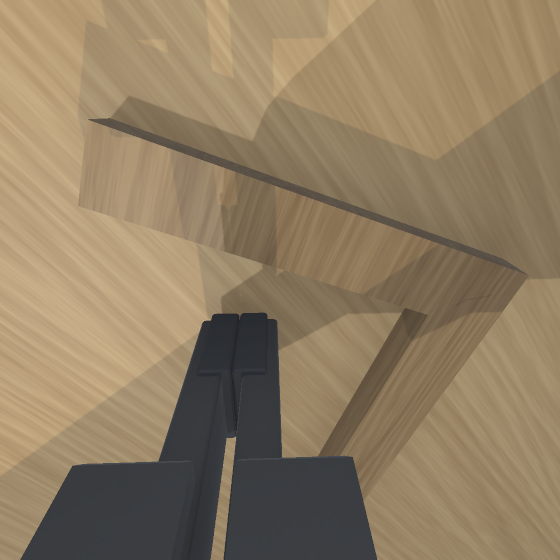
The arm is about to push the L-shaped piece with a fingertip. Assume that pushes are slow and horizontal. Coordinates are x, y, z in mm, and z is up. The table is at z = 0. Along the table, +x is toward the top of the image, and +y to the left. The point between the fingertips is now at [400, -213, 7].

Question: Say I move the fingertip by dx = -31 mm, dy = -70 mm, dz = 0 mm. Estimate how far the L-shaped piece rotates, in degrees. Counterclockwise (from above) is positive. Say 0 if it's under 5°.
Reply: 0

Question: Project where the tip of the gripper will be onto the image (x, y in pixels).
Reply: [448, 412]

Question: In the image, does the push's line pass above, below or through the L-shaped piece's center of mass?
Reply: Through it
